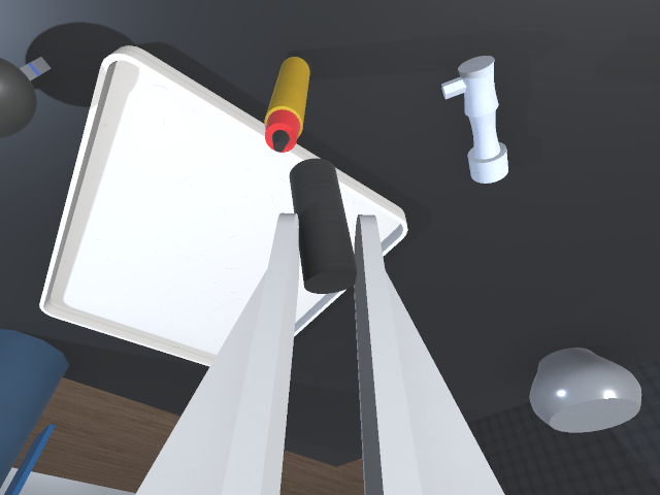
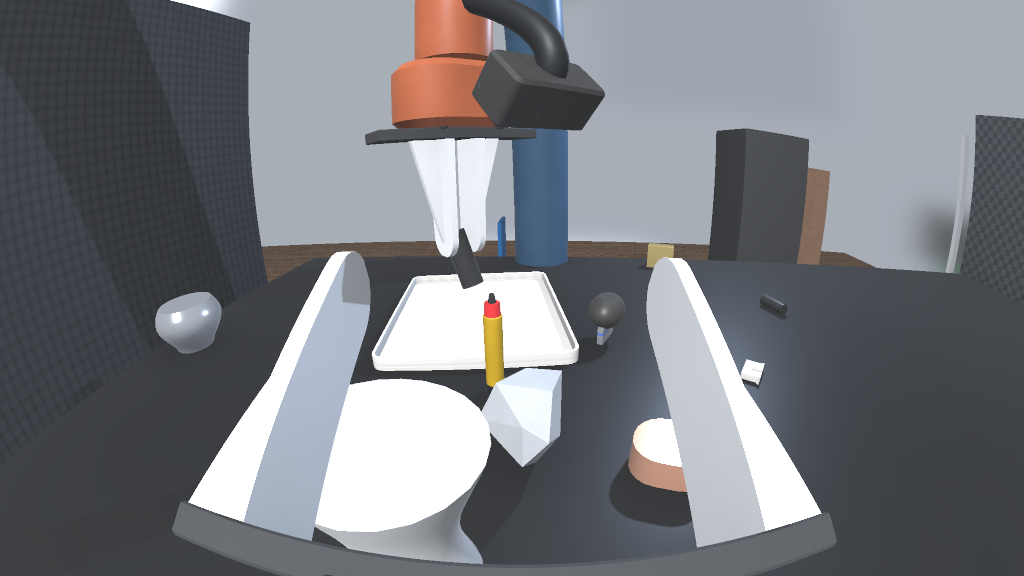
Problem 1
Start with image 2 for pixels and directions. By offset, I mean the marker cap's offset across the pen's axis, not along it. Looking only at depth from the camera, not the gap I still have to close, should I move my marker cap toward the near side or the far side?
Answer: Toward the far side.
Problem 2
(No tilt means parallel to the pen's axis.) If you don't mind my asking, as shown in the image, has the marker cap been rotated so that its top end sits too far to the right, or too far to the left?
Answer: Its top end sits 18° too far to the left.
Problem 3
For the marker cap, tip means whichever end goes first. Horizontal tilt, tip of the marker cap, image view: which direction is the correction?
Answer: Left
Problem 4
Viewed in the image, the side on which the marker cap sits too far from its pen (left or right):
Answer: Left
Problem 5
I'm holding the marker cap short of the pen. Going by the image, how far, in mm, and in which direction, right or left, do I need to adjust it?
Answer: 11.0 mm, right
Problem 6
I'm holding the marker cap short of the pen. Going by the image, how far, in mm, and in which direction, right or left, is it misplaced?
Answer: 11.0 mm, left
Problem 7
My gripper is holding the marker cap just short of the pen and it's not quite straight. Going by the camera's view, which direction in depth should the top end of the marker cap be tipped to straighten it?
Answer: Toward the camera
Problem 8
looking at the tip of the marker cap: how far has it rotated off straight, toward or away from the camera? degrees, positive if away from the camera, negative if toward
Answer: -10°
